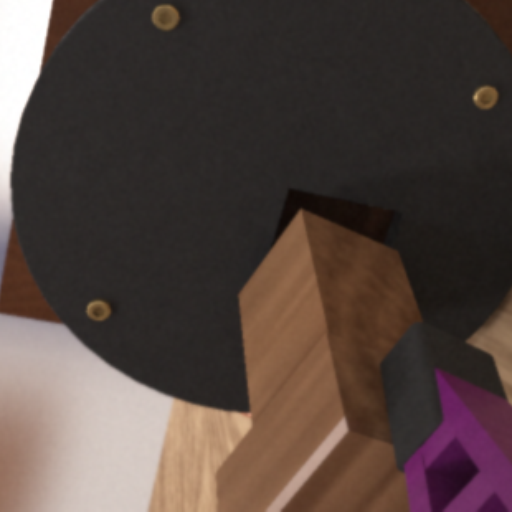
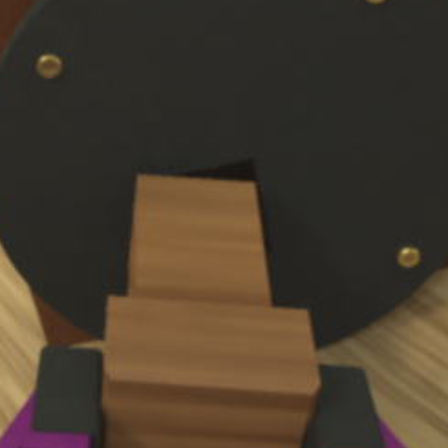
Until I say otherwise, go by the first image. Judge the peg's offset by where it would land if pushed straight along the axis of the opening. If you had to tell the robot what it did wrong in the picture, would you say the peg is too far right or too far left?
I'd say it's too far left.
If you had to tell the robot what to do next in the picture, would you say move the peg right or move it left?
I'd say move it right.
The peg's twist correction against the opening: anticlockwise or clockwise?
The twist correction is anticlockwise.
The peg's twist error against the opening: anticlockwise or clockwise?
The twist error is clockwise.
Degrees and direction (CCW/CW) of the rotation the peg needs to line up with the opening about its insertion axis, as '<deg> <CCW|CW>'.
16 CCW
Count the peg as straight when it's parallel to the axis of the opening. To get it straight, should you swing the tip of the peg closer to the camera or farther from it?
farther
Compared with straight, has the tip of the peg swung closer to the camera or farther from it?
closer
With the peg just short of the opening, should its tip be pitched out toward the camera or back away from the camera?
Back away from the camera
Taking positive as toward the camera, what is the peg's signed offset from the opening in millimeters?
-2.3 mm
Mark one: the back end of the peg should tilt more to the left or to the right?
left
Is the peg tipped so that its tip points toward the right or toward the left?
Its tip points toward the left.
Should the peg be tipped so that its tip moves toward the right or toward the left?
Its tip should move toward the right.
